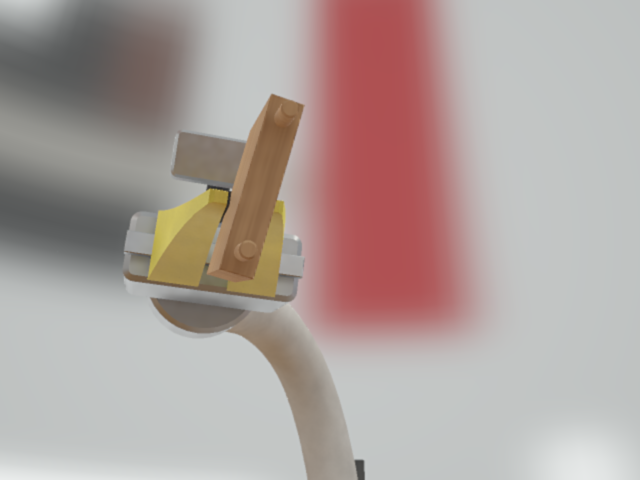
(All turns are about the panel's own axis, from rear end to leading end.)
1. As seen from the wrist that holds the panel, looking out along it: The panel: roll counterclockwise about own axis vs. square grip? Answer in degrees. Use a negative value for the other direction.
8
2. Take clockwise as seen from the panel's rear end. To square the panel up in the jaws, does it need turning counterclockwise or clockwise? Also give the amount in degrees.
clockwise, 8°
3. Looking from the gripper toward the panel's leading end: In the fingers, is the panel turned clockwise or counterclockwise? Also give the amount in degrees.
counterclockwise, 8°
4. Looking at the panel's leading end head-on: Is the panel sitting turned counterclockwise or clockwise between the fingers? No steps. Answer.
clockwise
